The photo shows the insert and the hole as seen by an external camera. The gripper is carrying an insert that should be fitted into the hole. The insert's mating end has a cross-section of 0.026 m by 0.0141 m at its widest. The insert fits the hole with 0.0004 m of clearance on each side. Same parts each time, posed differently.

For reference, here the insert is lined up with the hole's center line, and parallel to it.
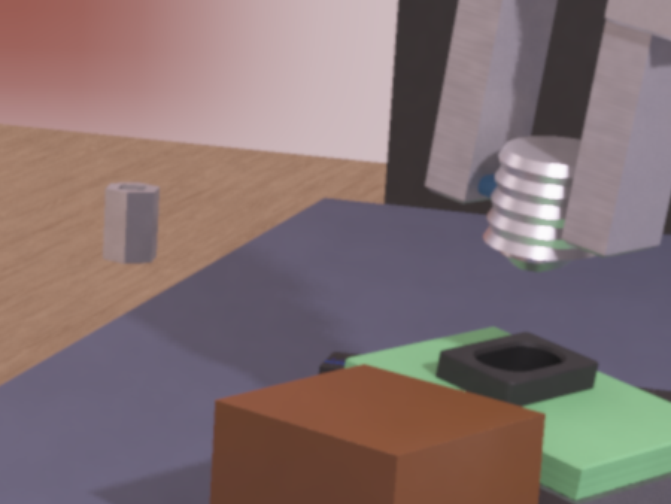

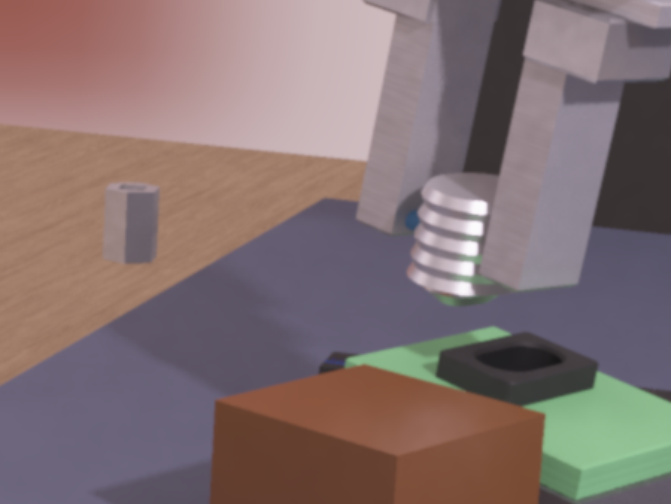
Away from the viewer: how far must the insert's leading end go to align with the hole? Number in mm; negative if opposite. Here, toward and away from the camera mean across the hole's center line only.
-0.9
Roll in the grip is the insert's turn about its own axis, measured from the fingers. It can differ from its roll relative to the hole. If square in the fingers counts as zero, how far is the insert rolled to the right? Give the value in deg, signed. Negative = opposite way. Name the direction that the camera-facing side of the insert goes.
0
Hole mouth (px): (519, 356)
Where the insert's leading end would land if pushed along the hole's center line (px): (454, 342)

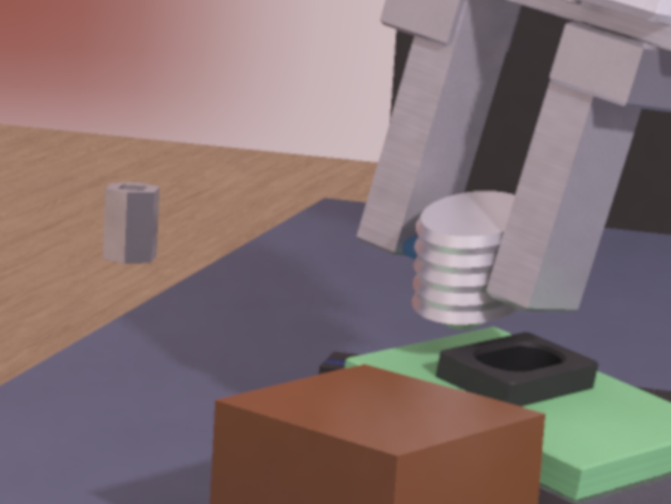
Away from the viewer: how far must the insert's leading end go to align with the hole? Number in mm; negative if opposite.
-10.9
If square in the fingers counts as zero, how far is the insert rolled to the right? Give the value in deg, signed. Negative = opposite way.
0
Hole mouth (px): (519, 356)
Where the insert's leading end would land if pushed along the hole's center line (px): (467, 332)

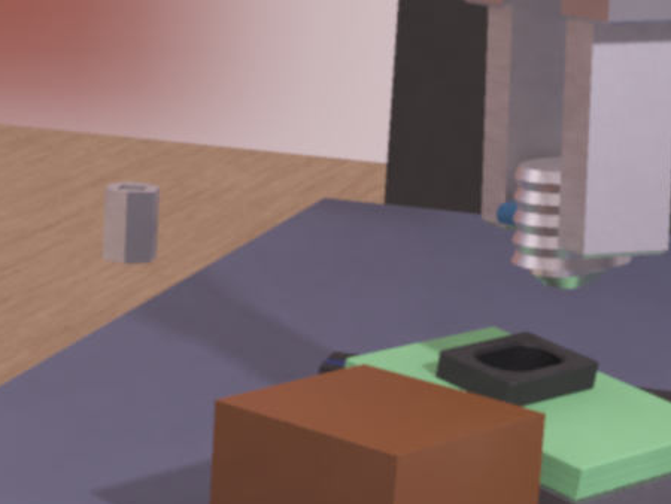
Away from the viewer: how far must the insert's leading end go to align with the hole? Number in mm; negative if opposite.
6.6
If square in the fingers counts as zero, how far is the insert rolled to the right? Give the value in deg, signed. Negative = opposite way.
30
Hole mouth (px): (519, 356)
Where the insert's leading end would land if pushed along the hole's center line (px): (552, 371)

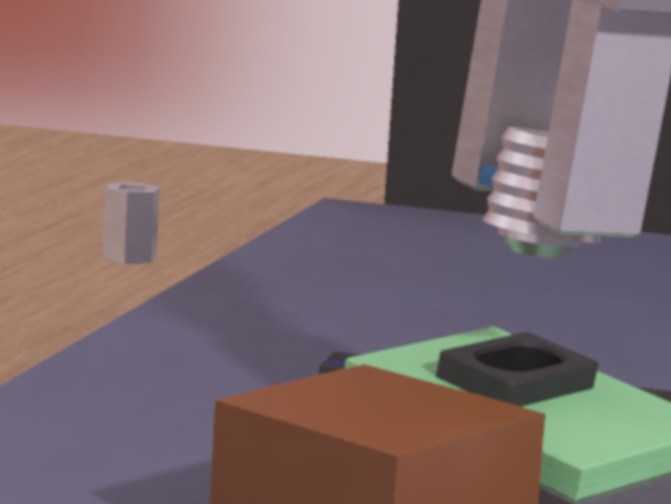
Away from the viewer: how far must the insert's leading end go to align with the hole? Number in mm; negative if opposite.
-2.4
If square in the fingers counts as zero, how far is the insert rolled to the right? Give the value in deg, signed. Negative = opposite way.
21
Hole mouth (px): (519, 356)
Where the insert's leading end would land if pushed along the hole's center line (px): (516, 352)

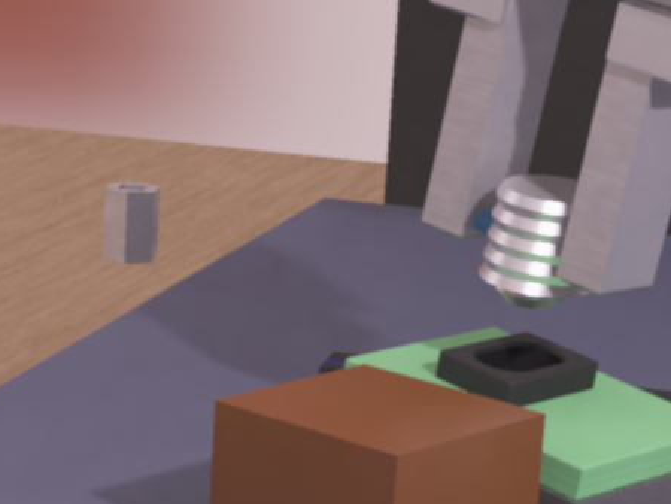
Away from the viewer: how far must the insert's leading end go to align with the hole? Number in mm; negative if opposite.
-3.8
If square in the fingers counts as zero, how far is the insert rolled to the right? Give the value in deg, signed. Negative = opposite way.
0
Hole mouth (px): (519, 356)
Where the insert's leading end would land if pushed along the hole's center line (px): (521, 352)

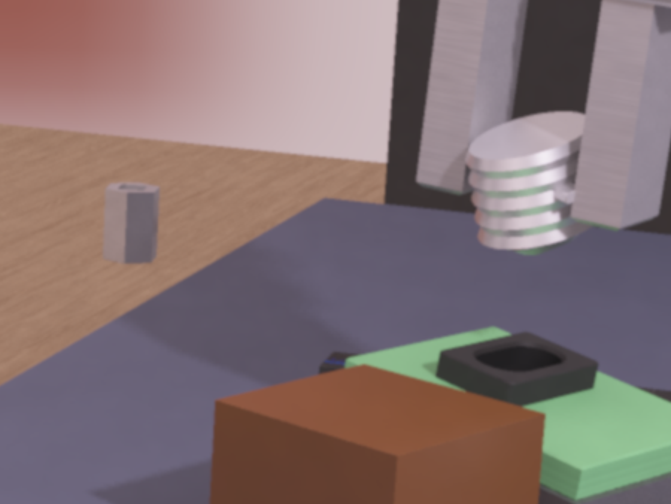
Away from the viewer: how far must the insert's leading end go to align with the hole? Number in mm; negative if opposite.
-6.7
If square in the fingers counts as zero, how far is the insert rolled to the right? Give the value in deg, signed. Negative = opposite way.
-29
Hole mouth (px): (519, 356)
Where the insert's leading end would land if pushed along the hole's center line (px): (524, 349)

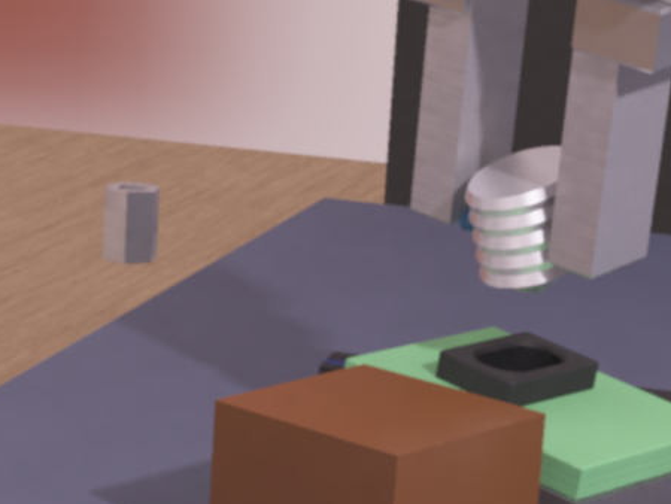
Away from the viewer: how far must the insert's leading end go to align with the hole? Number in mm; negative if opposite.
-2.4
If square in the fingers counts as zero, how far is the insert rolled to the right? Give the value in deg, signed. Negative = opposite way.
2
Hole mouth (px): (519, 356)
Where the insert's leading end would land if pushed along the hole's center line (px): (527, 354)
